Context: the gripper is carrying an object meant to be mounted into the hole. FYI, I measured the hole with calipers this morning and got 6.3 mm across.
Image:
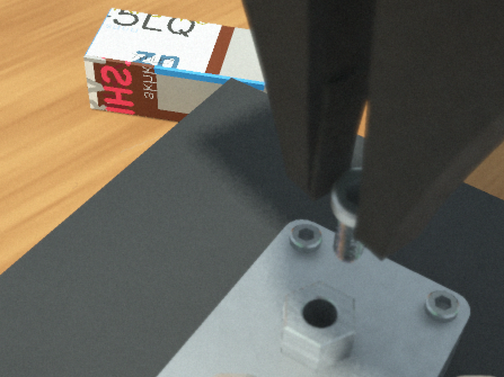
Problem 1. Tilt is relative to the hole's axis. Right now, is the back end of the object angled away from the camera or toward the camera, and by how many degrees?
Toward the camera, 23 degrees
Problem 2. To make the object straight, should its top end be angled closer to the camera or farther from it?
It should be angled farther from the camera.
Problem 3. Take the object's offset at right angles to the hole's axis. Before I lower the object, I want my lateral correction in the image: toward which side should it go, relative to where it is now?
The left.
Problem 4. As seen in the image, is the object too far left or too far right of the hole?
Too far right
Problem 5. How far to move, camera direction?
1.9 mm toward the camera.
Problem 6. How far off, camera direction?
1.9 mm too far from the camera.
